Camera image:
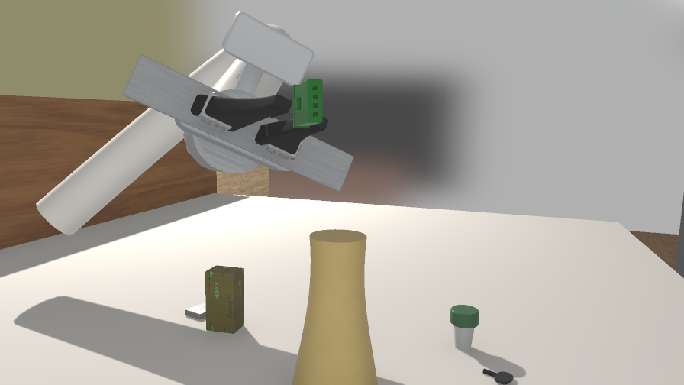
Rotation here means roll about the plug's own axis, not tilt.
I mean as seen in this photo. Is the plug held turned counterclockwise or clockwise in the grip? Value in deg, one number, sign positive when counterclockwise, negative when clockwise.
24
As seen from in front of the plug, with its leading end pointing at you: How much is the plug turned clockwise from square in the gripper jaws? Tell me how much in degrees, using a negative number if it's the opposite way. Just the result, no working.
-24
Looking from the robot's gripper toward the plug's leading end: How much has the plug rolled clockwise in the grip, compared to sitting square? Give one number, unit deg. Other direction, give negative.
24
